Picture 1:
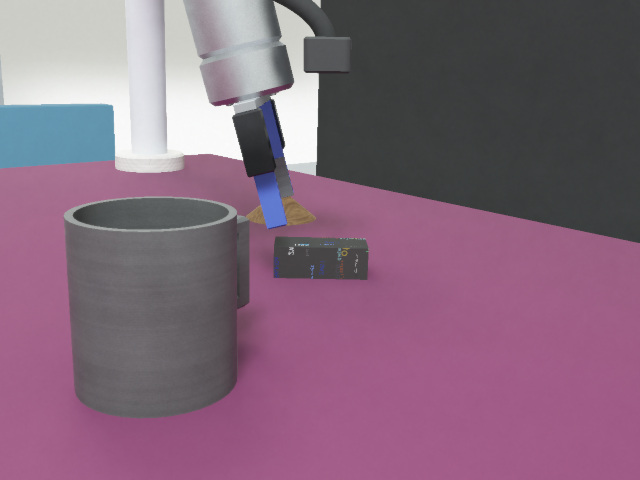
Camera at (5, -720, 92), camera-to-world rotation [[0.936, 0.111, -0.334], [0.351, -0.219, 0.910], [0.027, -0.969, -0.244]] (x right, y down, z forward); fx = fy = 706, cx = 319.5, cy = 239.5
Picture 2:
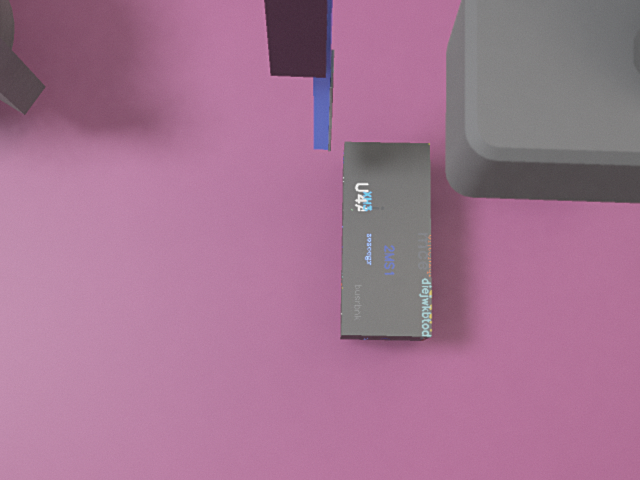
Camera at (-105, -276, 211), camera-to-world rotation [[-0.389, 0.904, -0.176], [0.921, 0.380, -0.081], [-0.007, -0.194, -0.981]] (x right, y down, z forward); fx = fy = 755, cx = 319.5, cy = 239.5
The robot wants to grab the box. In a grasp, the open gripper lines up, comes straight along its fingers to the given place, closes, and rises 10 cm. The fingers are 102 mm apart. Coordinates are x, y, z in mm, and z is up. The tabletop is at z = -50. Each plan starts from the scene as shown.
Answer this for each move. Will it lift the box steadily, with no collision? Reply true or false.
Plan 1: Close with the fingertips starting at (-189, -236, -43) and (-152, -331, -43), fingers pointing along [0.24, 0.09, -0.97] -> true
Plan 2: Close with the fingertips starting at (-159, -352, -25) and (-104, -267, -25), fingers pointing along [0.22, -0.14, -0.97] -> false
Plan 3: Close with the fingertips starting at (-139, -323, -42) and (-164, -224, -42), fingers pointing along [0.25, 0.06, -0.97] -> true
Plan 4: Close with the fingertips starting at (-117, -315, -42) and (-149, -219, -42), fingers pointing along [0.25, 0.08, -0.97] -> true
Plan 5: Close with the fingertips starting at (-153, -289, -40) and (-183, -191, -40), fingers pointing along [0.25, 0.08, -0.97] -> false
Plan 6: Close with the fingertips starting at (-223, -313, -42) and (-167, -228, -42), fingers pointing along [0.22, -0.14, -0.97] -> false
